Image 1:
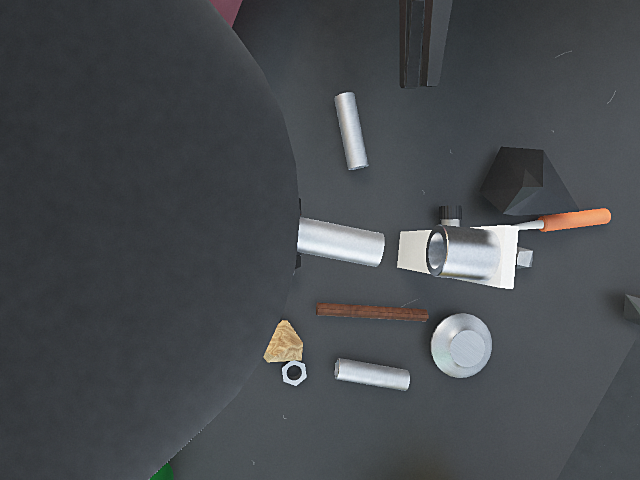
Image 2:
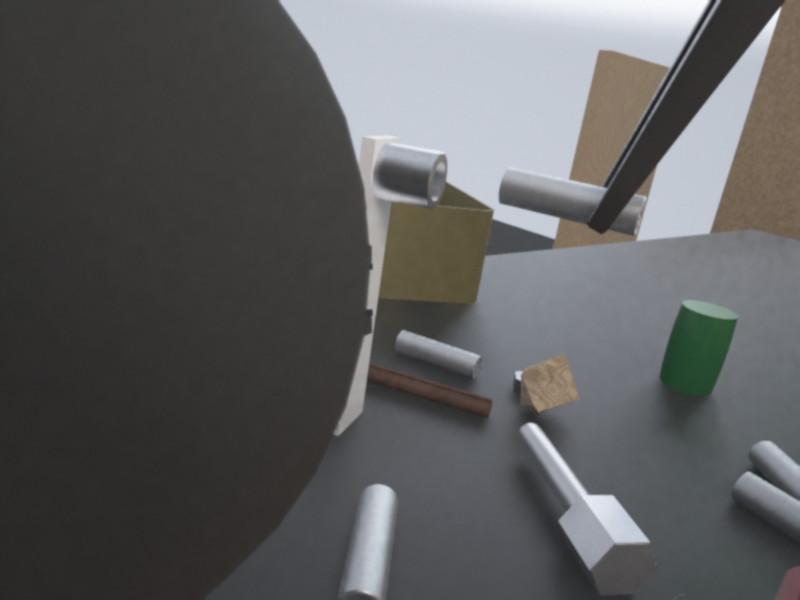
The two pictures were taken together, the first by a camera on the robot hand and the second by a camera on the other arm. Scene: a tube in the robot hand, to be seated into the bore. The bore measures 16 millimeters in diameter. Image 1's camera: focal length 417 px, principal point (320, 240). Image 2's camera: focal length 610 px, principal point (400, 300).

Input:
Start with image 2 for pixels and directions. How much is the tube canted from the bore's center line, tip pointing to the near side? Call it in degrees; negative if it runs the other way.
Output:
-5

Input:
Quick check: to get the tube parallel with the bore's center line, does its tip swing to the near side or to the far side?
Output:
near side

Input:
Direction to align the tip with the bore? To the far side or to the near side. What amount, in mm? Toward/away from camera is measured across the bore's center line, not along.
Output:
2 mm to the near side

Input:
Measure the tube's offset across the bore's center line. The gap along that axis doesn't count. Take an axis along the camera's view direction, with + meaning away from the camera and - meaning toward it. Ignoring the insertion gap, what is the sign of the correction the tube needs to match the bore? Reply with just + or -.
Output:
-

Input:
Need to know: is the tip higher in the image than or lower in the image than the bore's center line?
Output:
higher

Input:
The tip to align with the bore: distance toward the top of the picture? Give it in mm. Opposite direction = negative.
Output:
-3
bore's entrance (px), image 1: (435, 250)
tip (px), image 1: (378, 250)
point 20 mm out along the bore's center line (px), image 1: (392, 246)
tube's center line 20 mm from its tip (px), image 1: (333, 241)
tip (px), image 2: (505, 185)
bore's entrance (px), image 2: (438, 181)
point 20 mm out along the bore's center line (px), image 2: (486, 190)
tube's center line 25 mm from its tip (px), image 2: (568, 200)
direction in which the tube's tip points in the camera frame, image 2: [-0.88, -0.29, 0.38]
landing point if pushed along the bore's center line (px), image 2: (441, 173)
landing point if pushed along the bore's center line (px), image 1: (438, 255)
